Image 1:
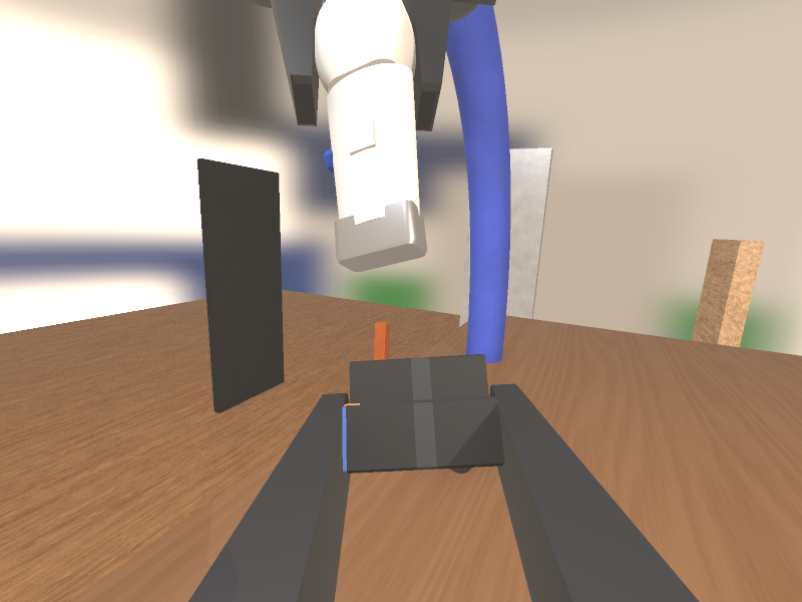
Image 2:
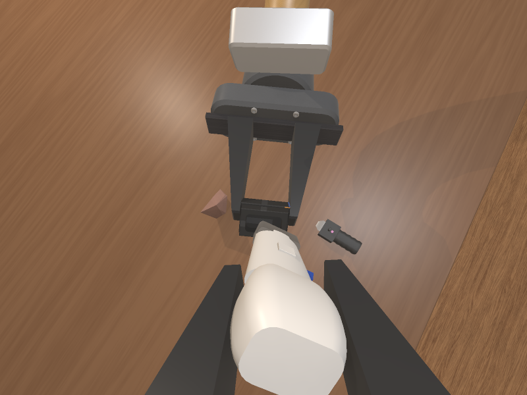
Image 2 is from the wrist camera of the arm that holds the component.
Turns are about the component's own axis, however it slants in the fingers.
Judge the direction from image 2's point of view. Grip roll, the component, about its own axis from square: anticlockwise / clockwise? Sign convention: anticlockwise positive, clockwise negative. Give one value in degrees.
-30.2
